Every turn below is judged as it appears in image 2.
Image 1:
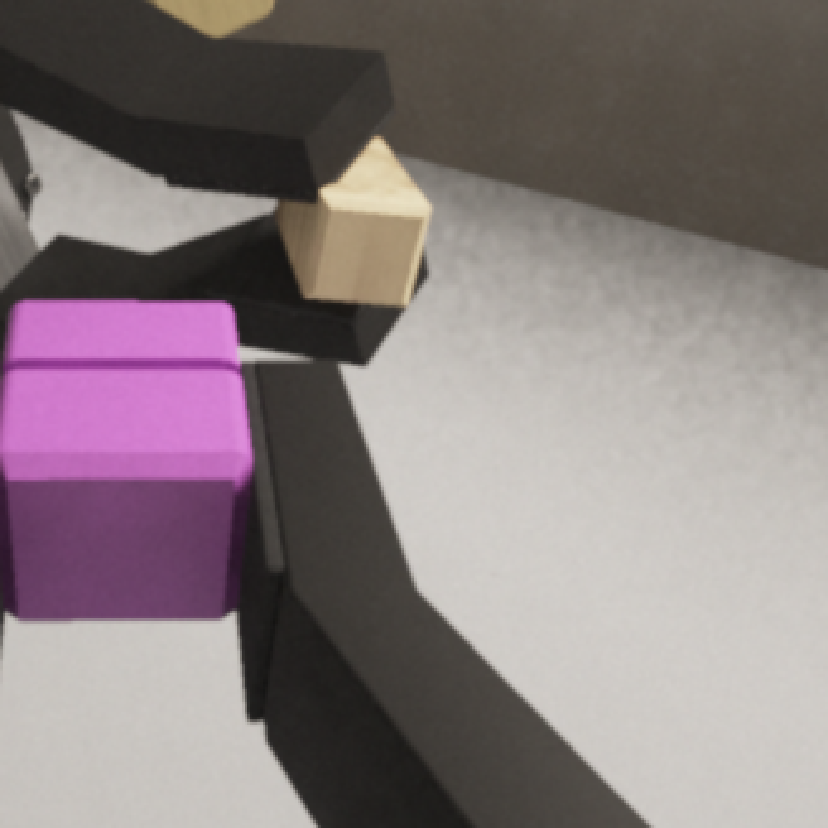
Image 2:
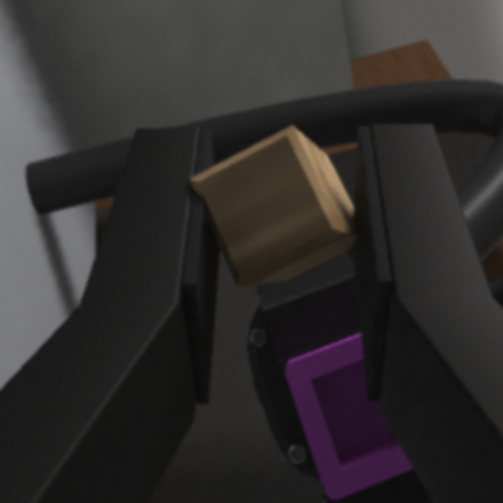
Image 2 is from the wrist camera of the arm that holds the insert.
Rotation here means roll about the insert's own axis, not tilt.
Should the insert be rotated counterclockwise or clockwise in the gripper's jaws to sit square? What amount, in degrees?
Clockwise, 25°
